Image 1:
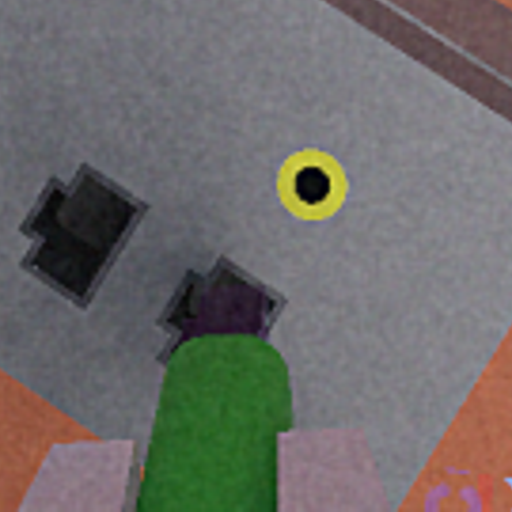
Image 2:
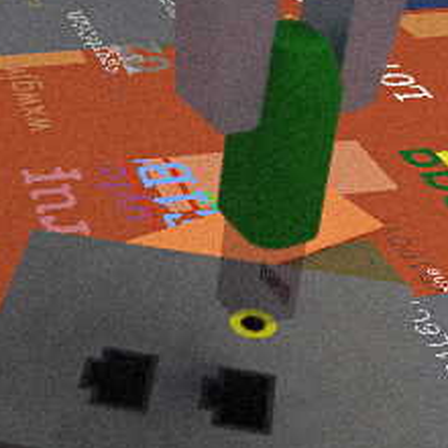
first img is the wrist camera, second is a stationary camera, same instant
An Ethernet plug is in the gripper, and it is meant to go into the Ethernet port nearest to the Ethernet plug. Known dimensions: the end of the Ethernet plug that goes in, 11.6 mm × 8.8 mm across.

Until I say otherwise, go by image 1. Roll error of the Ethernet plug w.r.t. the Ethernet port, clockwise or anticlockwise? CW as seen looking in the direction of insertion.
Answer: anticlockwise

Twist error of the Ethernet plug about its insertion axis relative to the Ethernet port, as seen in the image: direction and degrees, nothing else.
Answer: counterclockwise 37°

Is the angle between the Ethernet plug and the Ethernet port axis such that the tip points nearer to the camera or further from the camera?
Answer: nearer

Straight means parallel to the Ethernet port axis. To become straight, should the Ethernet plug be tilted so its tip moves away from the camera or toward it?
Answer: It should be tilted so its tip moves away from the camera.

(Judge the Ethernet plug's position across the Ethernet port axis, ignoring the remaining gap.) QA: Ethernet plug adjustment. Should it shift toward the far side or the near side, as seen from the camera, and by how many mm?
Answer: Far side, 5 mm
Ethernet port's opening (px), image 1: (222, 329)
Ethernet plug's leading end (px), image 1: (239, 339)
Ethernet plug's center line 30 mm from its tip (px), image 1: (218, 494)
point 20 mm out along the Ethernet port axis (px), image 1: (208, 408)
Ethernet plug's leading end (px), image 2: (254, 300)
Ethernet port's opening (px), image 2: (244, 399)
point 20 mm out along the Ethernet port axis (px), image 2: (256, 292)
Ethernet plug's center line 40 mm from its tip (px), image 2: (288, 72)
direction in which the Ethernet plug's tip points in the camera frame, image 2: [-0.05, 0.89, 0.44]
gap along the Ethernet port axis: 15 mm
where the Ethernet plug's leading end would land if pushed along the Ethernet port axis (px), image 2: (245, 376)
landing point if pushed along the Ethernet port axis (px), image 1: (247, 287)

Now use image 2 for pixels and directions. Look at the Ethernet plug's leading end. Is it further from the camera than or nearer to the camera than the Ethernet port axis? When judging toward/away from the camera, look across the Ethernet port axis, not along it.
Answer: further
